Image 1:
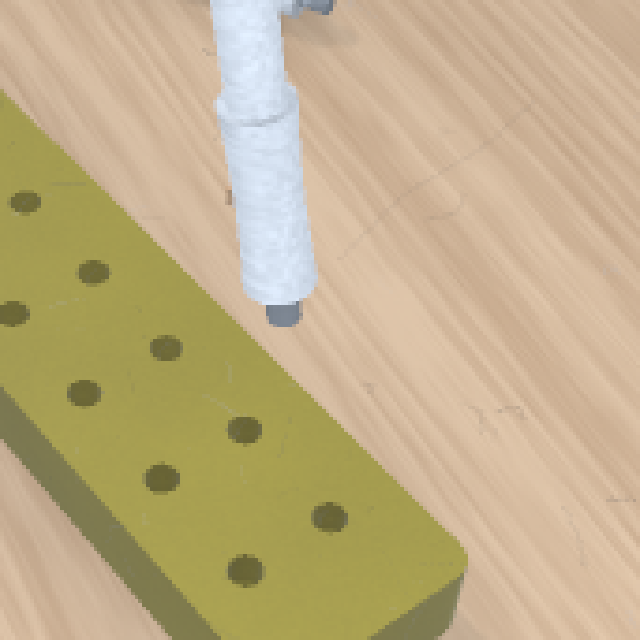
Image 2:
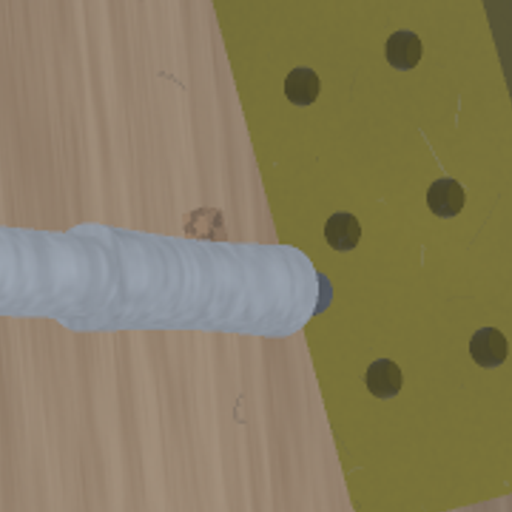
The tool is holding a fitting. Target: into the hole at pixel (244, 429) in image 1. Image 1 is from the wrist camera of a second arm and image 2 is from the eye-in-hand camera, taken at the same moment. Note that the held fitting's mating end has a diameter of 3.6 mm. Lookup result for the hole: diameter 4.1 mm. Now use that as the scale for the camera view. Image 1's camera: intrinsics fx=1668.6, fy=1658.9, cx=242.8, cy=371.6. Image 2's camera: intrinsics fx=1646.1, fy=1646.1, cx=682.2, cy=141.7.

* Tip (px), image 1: [284, 316]
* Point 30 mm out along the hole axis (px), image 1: [256, 251]
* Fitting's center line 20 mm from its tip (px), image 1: [264, 162]
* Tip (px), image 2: [315, 293]
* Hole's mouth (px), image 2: [445, 197]
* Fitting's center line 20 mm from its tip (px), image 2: [154, 282]
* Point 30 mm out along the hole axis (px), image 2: [294, 209]
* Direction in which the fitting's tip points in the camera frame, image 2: [0.38, 0.13, 0.92]
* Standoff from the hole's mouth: 27.5 mm
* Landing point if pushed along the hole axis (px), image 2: [450, 269]
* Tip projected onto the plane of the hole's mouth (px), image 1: [270, 475]
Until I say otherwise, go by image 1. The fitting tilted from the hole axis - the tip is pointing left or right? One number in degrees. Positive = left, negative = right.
-9
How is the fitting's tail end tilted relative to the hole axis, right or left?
Left
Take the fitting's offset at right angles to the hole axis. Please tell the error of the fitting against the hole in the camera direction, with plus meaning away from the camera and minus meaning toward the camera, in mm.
-6.3 mm
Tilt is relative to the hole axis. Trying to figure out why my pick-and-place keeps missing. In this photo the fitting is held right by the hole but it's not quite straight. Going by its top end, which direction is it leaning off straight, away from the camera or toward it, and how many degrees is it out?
Away from the camera, 4°
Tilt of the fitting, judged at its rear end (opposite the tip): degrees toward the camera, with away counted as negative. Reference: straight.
-4°
